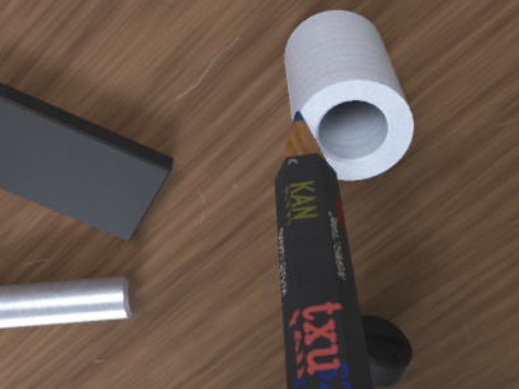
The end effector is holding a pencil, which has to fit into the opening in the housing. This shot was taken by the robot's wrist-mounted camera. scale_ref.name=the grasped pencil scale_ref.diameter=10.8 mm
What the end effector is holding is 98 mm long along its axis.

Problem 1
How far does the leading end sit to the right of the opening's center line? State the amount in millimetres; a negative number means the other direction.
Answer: -10
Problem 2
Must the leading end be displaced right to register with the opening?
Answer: yes
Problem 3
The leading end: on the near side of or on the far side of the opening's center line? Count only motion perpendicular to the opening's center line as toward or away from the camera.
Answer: near side
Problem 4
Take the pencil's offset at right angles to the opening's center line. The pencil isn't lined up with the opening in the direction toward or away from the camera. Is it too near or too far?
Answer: Too near
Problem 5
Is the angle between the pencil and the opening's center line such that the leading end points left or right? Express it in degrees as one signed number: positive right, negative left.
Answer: 1
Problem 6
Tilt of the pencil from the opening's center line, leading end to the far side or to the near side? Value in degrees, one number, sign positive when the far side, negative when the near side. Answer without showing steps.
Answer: -4
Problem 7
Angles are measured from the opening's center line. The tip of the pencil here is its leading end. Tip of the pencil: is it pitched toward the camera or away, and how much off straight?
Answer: Toward, 4°
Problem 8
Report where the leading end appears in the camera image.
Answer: (298,113)
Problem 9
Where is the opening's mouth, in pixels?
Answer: (353,132)
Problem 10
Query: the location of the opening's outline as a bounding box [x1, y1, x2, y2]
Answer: [318, 101, 388, 160]
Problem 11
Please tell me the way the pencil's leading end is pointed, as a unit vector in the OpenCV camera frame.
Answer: [0.04, -0.55, 0.83]
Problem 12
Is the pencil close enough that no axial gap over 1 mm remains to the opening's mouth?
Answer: yes
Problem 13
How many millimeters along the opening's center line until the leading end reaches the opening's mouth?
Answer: 0 mm
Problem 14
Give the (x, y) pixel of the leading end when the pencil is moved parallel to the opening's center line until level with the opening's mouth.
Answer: (297,112)
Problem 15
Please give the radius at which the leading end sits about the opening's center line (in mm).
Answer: 12 mm
